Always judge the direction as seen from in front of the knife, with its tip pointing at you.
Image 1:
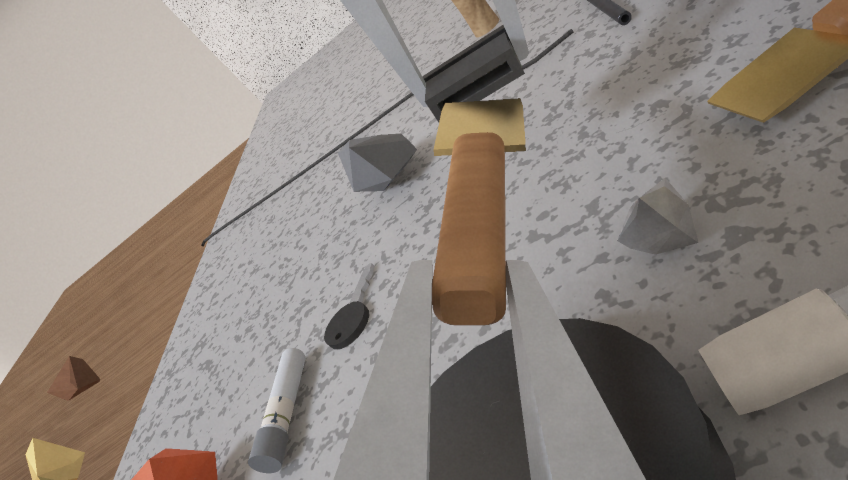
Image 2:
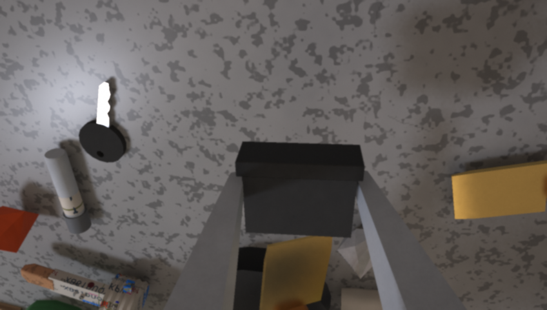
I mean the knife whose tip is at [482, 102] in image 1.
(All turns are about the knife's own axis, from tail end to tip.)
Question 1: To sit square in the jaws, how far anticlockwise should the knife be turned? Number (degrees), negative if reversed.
6
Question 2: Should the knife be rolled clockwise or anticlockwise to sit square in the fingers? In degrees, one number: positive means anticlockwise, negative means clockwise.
6
